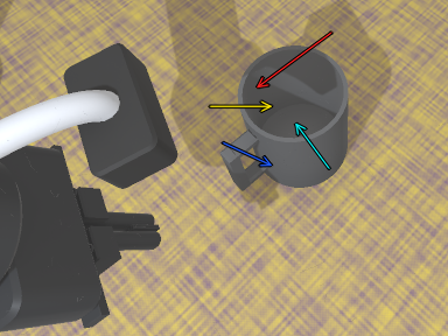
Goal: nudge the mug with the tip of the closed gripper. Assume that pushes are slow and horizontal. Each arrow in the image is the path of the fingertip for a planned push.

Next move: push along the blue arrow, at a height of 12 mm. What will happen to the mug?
It slides, and turns counterclockwise by about 20° (seen from above).
